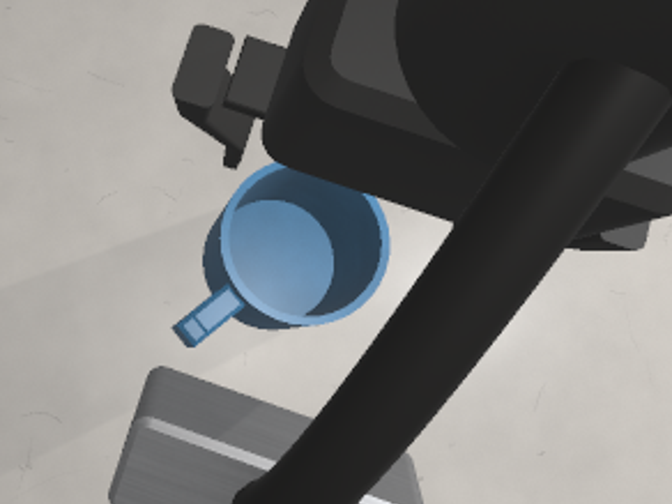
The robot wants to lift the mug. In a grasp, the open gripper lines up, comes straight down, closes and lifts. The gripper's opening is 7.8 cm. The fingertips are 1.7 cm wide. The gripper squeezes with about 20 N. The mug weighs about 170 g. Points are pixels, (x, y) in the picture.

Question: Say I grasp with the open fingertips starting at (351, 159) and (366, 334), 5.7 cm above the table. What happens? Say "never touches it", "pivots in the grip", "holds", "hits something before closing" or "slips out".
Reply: slips out
